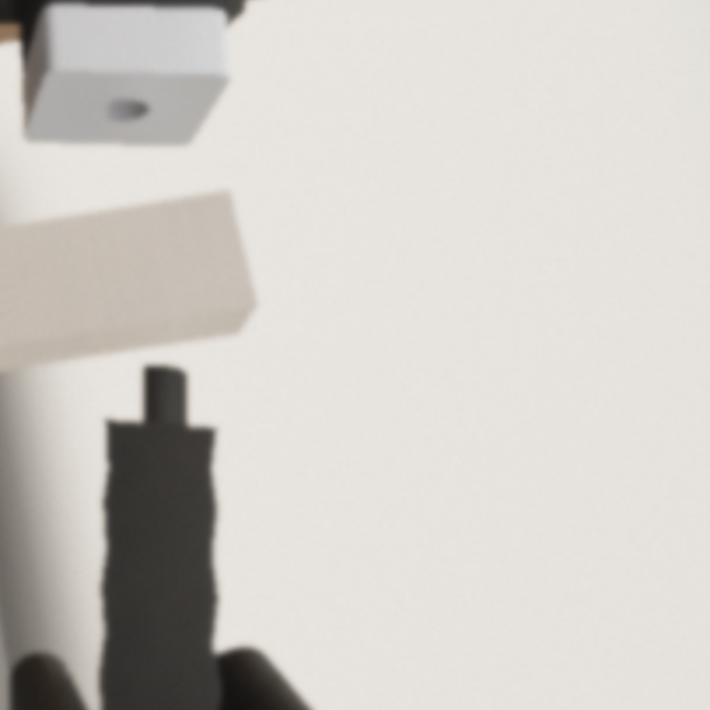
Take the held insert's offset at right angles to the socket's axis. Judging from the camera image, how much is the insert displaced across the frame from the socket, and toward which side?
2 mm toward the right
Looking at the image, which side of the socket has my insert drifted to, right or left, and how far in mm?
Right, 2 mm
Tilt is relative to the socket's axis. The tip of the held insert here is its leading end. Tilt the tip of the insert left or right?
Left
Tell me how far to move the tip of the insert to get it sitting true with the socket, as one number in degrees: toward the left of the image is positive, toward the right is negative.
5°
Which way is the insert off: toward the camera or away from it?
Toward the camera, 5 mm.
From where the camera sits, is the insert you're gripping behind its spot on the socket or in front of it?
In front
